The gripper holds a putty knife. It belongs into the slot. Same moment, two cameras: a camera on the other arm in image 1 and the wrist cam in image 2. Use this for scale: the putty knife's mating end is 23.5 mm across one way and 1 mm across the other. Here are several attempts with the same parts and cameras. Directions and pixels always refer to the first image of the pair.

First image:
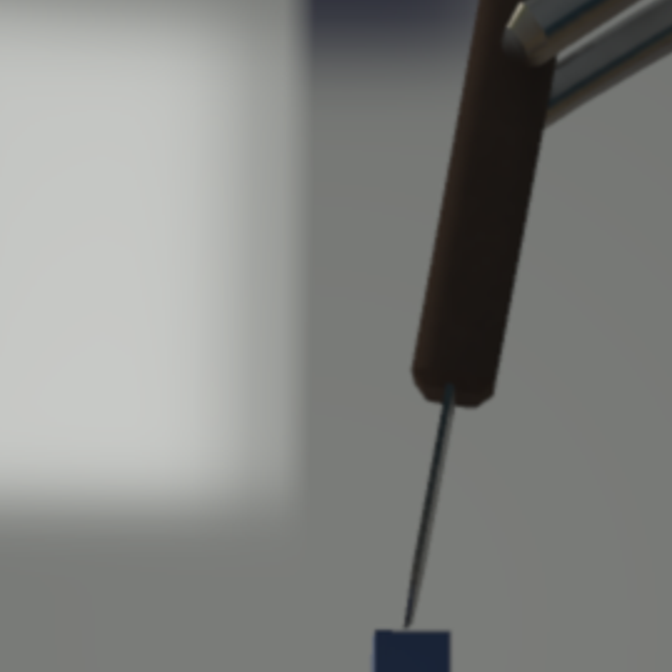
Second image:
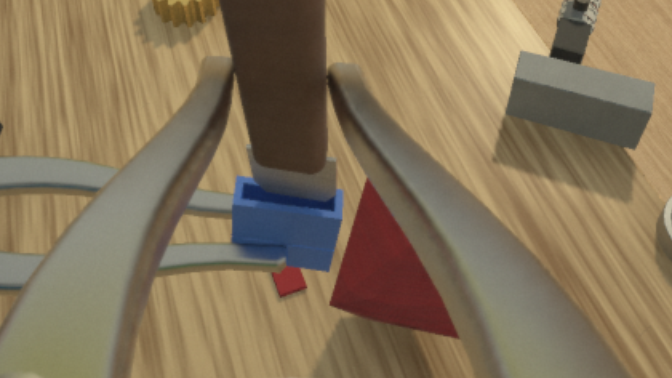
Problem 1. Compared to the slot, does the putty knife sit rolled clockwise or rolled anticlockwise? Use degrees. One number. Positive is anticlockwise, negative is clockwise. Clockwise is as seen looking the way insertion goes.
-4
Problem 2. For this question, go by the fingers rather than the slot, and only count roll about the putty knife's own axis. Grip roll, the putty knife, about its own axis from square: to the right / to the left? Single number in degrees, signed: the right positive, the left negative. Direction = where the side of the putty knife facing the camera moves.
-8
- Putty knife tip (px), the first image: (408, 625)
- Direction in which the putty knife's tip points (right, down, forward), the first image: [-0.18, 0.98, 0.06]
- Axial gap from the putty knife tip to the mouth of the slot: 1 mm

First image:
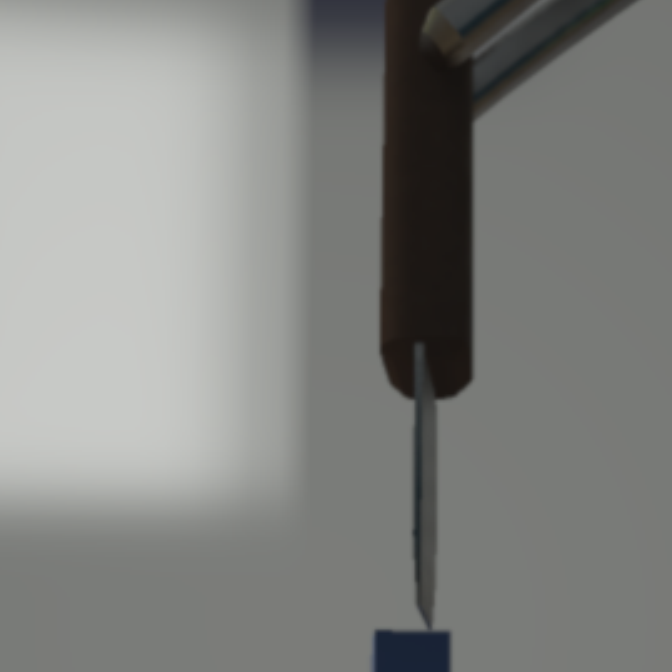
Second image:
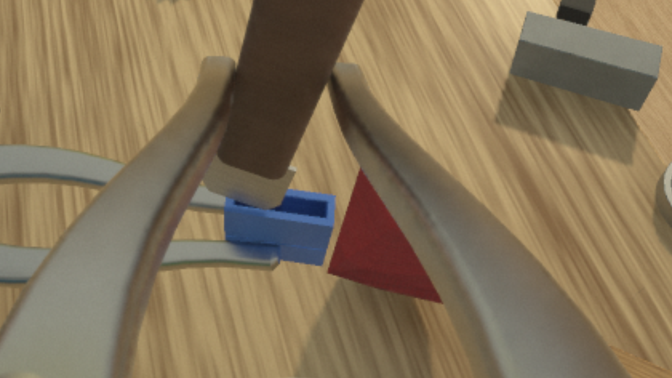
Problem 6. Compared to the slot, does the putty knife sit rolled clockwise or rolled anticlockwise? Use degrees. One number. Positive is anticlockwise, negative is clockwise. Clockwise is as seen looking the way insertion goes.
-8
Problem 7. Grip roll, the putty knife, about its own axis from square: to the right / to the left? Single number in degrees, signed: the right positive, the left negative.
-13
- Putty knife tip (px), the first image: (424, 618)
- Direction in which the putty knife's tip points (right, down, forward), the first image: [-0.03, 0.98, -0.17]
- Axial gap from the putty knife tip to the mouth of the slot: 2 mm

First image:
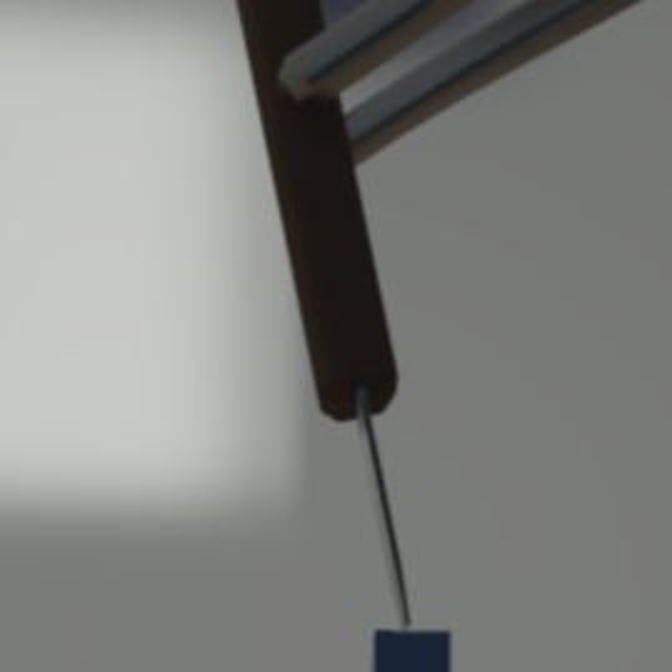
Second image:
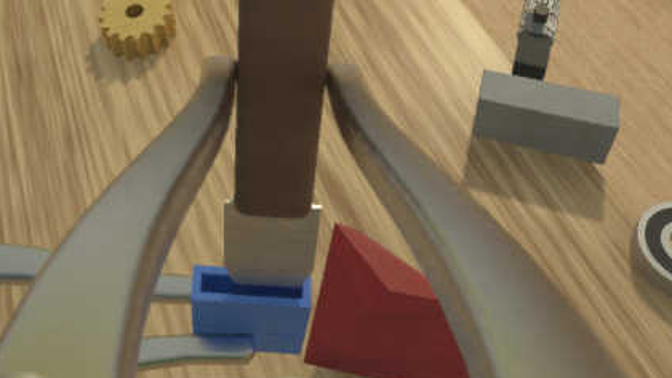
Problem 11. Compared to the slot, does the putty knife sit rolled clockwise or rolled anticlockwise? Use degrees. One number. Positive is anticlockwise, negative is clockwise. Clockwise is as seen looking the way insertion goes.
0
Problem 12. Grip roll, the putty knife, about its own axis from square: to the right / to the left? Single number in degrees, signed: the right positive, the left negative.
0
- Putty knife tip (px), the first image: (406, 627)
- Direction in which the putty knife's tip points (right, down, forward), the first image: [0.20, 0.98, -0.05]
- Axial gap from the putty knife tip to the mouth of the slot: 1 mm
